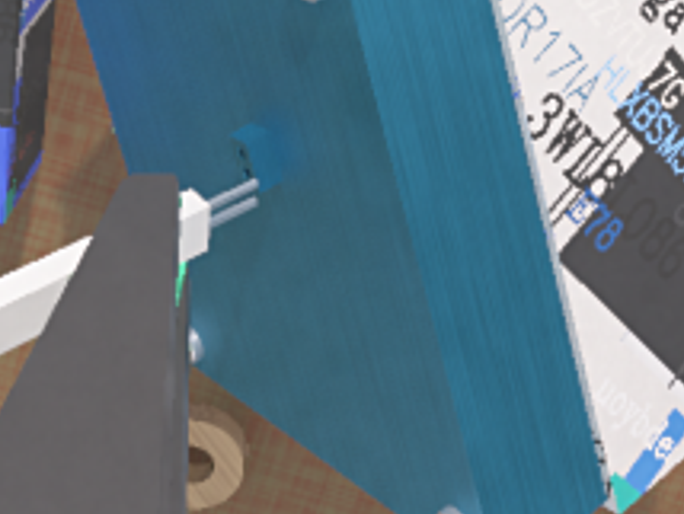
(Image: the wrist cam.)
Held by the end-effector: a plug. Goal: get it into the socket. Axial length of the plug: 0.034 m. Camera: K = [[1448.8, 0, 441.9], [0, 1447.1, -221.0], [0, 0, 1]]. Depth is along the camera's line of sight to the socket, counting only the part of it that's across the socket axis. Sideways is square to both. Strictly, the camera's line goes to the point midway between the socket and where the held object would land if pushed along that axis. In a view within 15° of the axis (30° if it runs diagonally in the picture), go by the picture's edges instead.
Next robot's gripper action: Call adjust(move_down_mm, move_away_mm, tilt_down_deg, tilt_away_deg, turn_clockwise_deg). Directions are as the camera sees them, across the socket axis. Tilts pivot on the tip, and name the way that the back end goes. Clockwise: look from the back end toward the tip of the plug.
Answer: adjust(-3.4, 0.1, 4, 6, -20)
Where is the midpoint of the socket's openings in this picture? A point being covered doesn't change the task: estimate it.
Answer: x=244, y=164
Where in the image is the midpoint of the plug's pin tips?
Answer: x=255, y=192
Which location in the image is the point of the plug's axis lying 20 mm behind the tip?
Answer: x=102, y=266
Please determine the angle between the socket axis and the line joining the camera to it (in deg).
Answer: 68°
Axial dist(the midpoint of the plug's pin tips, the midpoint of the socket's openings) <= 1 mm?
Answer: yes
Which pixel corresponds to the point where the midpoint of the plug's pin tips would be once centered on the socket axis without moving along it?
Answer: x=241, y=165
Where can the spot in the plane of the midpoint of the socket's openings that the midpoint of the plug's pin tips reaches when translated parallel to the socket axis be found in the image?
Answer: x=258, y=190
